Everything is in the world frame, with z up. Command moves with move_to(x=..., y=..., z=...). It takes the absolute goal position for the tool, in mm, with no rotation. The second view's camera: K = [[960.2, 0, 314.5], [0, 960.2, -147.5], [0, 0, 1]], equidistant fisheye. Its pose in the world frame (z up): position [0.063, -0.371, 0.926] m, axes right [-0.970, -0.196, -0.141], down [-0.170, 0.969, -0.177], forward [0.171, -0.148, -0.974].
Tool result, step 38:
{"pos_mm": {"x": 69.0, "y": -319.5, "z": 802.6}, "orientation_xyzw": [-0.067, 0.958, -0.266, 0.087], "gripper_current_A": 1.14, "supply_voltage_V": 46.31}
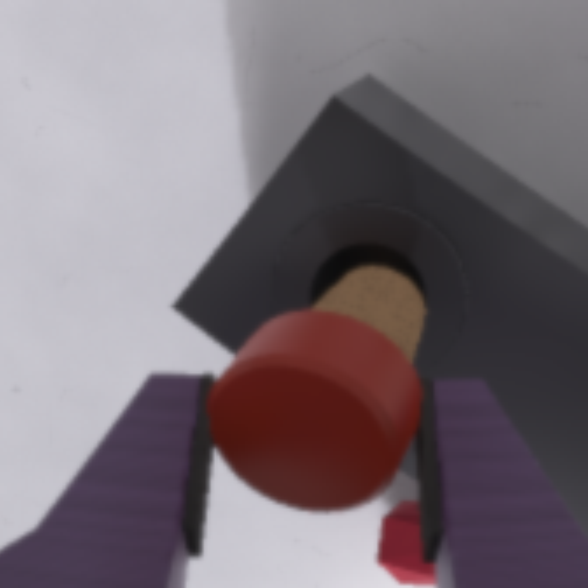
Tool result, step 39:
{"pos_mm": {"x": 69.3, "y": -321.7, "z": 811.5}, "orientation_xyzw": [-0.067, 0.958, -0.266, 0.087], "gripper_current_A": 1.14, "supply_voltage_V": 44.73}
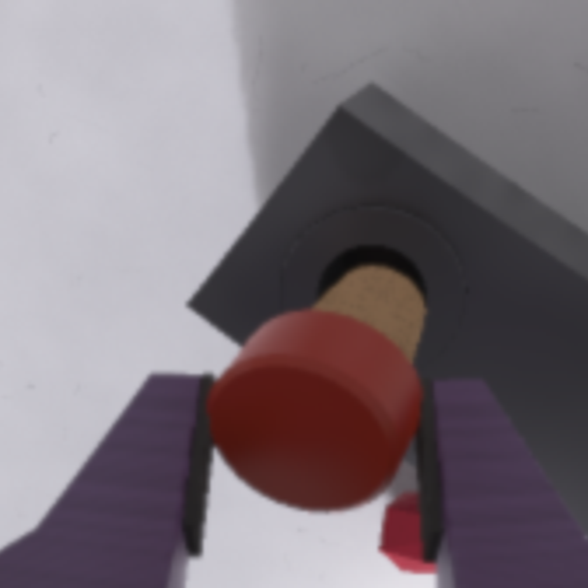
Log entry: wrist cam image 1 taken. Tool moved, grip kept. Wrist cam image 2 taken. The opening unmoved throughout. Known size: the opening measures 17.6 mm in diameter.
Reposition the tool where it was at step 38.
move_to(x=69.0, y=-319.5, z=802.6)
